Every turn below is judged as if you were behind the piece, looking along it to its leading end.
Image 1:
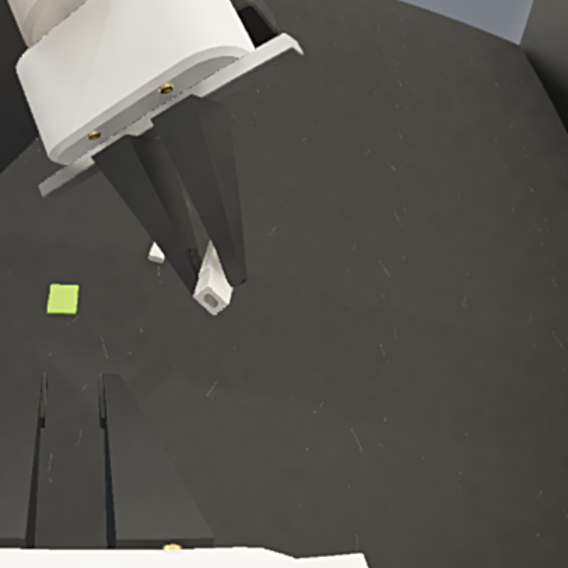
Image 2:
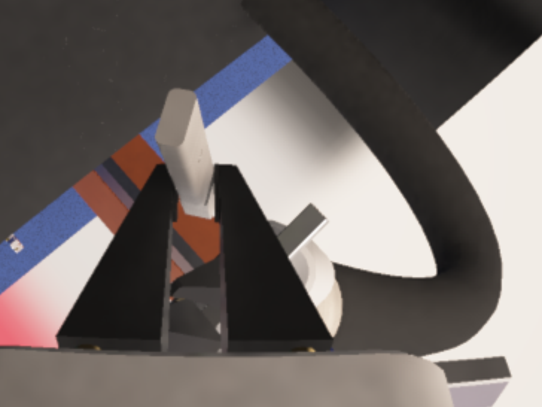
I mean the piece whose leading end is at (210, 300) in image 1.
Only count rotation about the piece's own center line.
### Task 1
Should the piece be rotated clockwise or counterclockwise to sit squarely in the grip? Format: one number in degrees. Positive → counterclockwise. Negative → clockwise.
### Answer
14
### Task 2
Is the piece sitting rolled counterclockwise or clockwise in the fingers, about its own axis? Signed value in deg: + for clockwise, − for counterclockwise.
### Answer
14
